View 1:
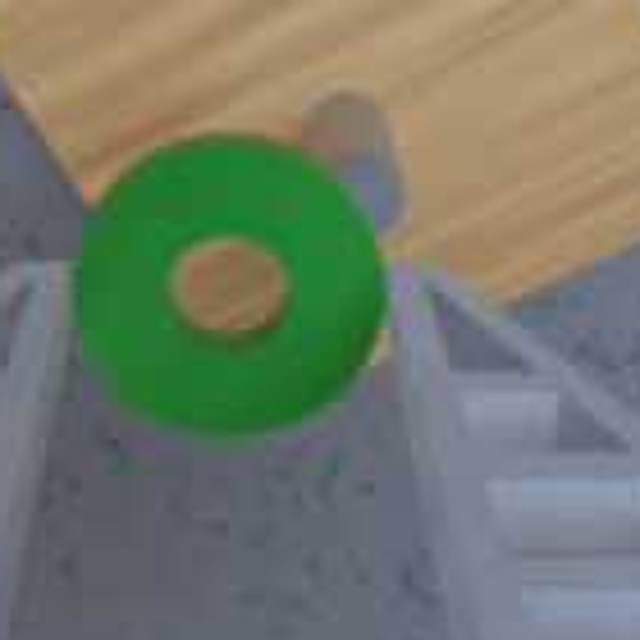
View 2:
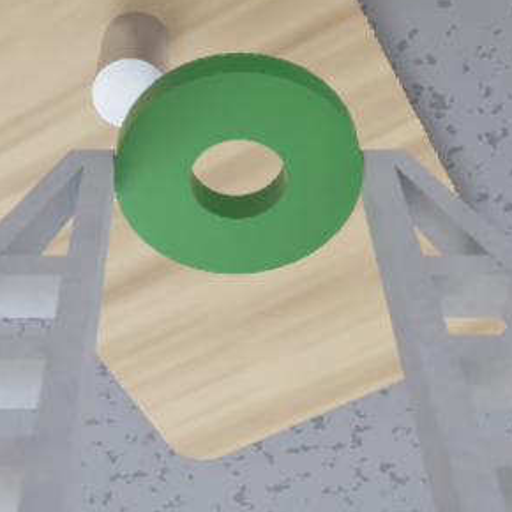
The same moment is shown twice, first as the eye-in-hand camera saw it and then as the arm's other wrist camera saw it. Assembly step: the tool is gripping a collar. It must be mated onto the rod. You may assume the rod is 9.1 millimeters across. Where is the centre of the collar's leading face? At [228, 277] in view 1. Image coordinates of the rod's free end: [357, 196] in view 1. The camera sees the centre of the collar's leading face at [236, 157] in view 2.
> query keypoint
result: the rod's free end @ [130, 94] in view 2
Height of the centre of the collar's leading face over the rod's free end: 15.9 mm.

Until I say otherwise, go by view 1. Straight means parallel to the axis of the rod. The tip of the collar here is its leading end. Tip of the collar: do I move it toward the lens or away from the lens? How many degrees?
Toward the lens, 7°
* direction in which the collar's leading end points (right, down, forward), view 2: [0.00, -0.58, 0.81]
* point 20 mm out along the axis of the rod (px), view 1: [375, 301]

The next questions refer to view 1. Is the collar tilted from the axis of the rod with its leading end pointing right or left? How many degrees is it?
left, 1°
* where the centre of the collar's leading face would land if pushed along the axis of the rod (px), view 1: [230, 196]
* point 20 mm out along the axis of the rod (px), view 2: [121, 177]
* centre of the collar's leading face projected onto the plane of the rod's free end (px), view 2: [230, 94]
